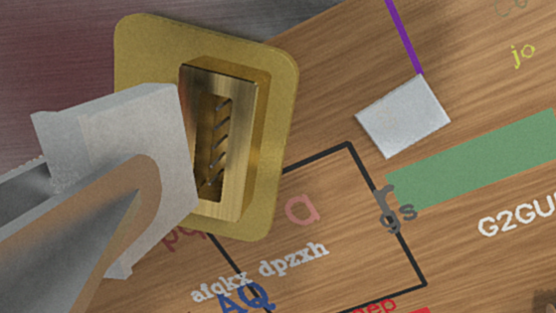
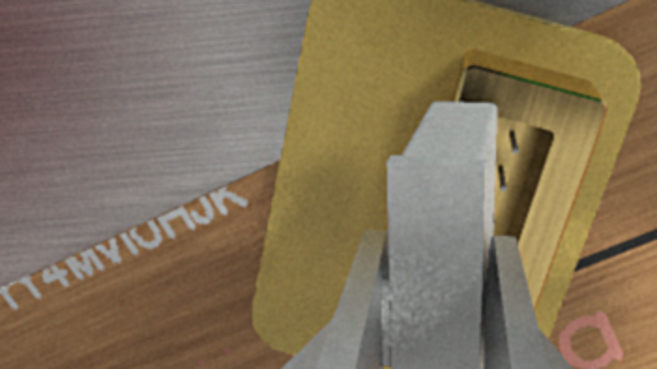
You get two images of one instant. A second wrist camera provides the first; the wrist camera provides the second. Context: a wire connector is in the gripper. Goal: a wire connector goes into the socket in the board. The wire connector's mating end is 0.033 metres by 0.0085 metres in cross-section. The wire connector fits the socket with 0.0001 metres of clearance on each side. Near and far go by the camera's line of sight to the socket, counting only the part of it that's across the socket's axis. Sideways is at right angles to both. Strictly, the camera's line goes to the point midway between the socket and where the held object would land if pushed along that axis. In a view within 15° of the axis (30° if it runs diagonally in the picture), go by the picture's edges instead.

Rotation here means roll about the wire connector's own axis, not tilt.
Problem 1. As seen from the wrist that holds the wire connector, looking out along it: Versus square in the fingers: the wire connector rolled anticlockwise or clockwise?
Anticlockwise

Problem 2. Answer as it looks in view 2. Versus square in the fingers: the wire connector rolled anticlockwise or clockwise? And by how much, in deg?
Anticlockwise, 2°

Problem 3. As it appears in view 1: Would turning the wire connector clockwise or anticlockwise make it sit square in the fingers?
Clockwise
